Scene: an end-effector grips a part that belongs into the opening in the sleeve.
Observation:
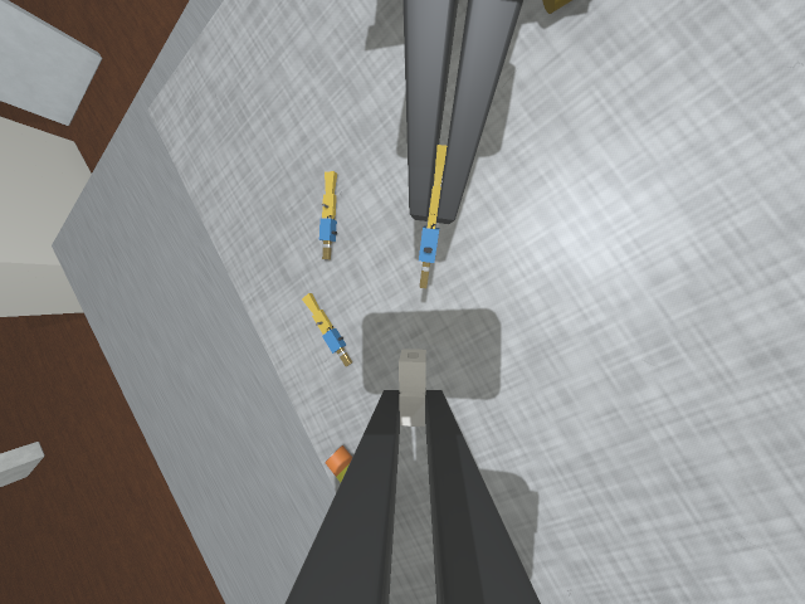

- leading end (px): (423, 286)
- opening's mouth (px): (413, 355)
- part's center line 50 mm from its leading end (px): (440, 159)
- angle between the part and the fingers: 0.0°
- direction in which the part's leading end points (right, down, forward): [-0.12, 0.92, 0.37]
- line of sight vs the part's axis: 72.4°
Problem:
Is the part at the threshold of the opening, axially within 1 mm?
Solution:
no
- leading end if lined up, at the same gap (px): (413, 295)
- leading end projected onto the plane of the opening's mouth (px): (422, 338)
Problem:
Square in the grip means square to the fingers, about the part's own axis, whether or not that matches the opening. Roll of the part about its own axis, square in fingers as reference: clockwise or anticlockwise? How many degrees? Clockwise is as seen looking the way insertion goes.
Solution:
Hard to tell from this view: somewhere between 46.0° clockwise and 6.0° anticlockwise. A closer look or another angle would help.
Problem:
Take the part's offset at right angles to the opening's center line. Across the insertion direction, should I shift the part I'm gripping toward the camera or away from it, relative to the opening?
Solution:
I should shift it toward the camera.
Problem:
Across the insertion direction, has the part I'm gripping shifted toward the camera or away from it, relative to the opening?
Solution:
It has shifted away from the camera.
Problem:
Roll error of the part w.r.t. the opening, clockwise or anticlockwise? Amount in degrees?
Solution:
Hard to tell from this view: somewhere between 30.0° clockwise and 22.0° anticlockwise. I'd look again from closer, or from another side.
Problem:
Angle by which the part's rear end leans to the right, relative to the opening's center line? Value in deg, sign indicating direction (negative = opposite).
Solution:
6.9
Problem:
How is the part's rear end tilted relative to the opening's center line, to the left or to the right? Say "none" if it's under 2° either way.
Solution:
right
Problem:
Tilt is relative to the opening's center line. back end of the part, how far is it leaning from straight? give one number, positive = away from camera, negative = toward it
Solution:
-7.2°
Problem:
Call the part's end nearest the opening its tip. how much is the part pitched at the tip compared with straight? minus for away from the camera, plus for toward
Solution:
-7.2°
